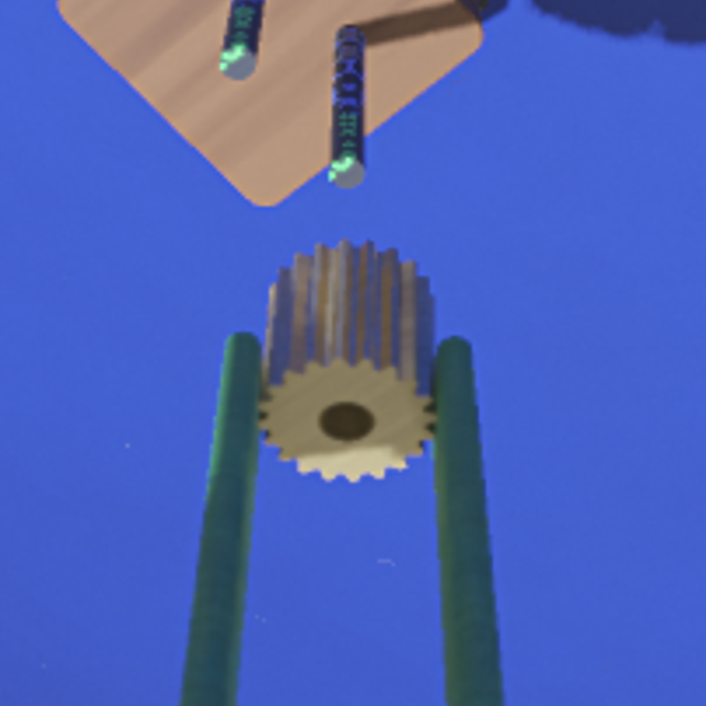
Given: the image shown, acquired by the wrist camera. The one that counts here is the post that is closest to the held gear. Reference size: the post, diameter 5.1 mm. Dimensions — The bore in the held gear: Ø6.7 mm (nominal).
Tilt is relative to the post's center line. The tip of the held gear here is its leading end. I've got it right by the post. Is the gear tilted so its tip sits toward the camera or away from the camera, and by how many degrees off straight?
Tip toward the camera, 8°
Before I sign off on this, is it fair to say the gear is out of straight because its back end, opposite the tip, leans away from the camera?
Yes
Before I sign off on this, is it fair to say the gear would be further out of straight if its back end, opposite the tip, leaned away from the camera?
Yes
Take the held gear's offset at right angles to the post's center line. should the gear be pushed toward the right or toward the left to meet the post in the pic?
toward the left
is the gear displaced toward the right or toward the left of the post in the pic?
toward the right
